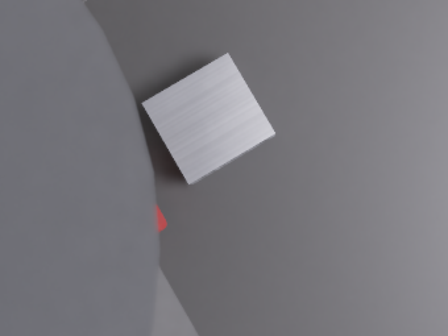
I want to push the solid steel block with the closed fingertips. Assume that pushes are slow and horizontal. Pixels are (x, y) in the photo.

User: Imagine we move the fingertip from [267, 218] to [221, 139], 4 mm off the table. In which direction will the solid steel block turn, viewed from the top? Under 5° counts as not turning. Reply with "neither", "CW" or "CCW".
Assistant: neither
